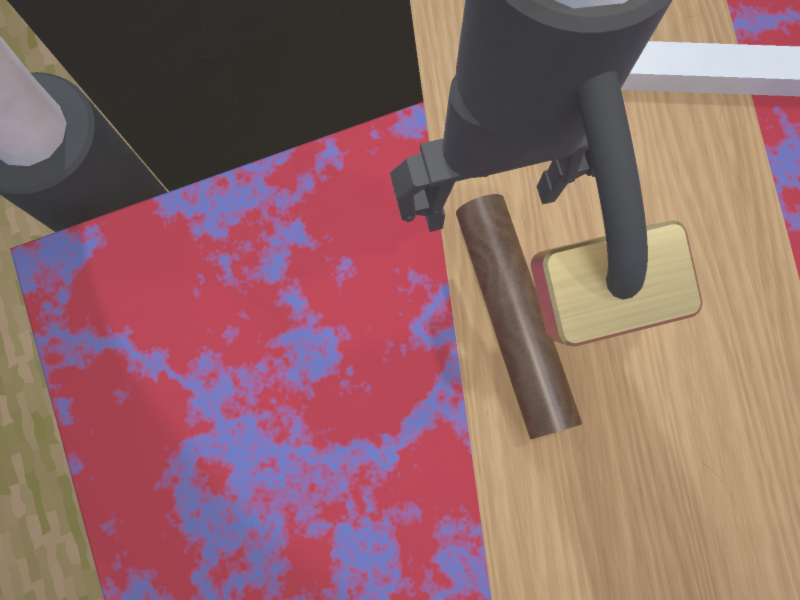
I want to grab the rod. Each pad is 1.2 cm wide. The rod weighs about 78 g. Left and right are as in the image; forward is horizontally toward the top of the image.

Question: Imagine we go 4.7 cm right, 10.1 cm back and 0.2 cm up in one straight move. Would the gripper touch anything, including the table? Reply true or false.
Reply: false
